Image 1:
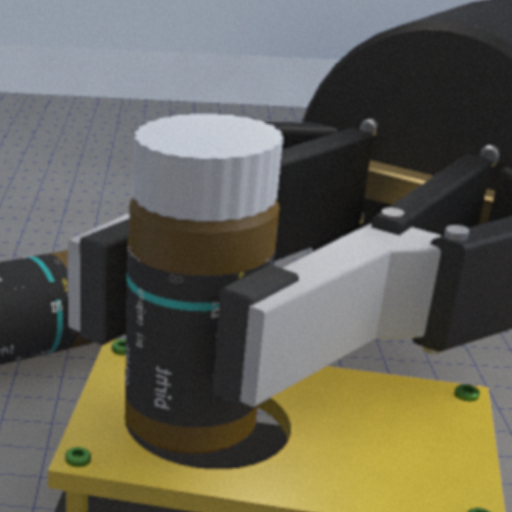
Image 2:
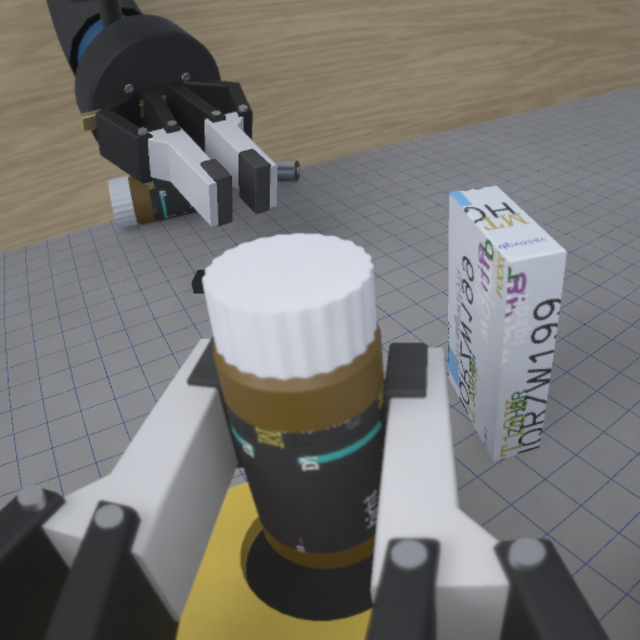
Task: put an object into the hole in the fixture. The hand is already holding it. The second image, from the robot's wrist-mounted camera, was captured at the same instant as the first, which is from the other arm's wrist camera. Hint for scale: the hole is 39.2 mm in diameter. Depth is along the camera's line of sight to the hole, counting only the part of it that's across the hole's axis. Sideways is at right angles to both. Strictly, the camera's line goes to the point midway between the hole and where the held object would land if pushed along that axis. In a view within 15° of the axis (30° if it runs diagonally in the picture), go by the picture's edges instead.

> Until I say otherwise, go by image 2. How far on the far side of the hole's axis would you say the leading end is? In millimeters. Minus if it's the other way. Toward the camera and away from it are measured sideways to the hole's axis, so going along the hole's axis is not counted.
+6.0
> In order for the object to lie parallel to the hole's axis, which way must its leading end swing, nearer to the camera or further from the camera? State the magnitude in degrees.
1° nearer
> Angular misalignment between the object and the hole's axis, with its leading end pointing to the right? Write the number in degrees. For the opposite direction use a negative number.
-2
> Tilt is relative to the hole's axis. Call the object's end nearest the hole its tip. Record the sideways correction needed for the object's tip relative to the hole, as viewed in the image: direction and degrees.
Right, 2°
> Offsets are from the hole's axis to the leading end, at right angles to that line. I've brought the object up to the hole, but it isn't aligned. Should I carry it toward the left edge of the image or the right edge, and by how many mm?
The left edge, 2.6 mm
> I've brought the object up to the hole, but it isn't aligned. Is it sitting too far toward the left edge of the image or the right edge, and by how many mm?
The right edge, 2.6 mm
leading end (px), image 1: (189, 422)
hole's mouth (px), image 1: (207, 420)
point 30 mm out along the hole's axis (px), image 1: (220, 306)
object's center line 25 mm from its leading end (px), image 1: (195, 324)
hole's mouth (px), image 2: (325, 548)
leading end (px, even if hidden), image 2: (328, 520)
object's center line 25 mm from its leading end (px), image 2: (314, 446)
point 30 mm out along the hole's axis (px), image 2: (299, 458)
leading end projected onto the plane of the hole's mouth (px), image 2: (330, 526)
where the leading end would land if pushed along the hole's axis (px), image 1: (188, 430)
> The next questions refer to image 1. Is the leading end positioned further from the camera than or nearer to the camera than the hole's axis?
nearer
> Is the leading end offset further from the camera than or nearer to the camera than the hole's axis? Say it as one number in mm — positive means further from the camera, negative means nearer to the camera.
-5.1
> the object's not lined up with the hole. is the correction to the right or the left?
to the right
